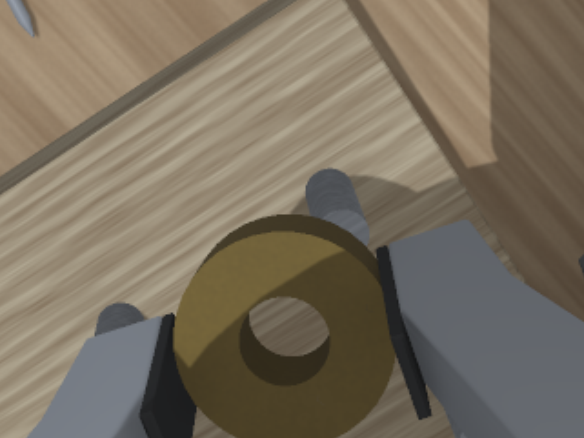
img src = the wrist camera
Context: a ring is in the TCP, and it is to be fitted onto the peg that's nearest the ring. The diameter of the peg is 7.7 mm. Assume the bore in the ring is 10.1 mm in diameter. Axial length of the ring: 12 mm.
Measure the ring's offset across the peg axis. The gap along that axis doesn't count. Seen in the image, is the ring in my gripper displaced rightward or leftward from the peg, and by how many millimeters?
Leftward, 8.9 mm
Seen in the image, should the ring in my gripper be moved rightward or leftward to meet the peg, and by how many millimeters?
Rightward, 8.9 mm
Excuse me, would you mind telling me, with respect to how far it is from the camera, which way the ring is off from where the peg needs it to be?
Too near the camera
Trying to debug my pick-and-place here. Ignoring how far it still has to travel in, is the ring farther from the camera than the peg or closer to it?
Closer
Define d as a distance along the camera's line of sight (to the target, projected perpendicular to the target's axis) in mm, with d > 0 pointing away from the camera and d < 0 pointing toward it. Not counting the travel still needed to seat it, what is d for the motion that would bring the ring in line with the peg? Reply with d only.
3.4
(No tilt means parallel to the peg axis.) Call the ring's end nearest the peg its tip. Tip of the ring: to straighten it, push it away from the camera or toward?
Toward
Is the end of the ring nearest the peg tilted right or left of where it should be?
right
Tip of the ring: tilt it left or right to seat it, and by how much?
Left by 5°
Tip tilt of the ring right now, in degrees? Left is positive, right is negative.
-5°
